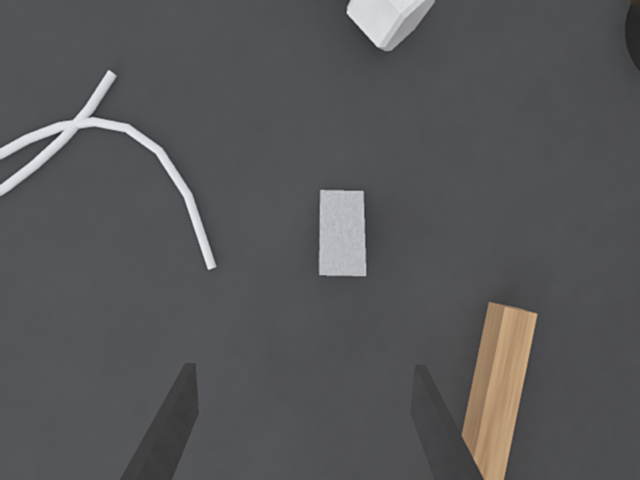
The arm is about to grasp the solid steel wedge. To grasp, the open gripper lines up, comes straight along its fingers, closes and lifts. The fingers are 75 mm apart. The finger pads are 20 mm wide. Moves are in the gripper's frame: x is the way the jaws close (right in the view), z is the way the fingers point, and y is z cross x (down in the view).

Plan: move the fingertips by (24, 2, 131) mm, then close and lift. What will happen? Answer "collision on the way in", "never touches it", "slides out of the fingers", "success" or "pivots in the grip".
success
